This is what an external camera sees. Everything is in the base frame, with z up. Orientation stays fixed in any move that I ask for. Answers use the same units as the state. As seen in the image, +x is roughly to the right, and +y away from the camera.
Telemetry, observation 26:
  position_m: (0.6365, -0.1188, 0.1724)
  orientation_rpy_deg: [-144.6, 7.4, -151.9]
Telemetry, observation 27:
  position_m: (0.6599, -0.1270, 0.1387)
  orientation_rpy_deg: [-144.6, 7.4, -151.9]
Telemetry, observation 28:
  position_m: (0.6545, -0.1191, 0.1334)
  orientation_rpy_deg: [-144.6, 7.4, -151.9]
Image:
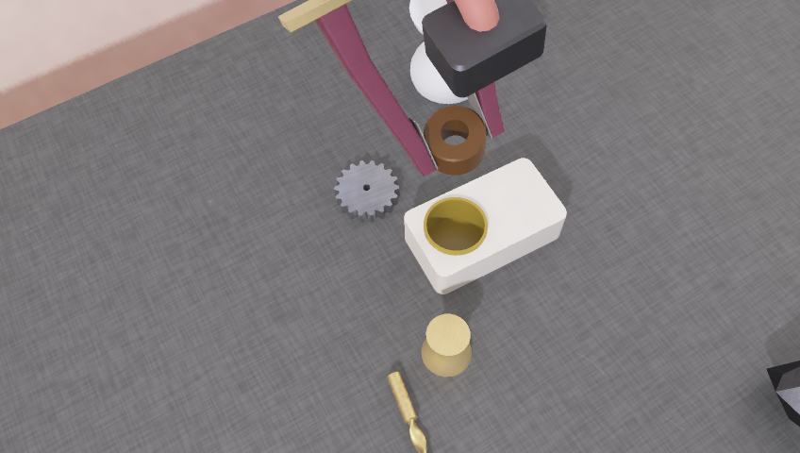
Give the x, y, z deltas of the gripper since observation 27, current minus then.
(-0.0054, 0.0079, -0.0053)
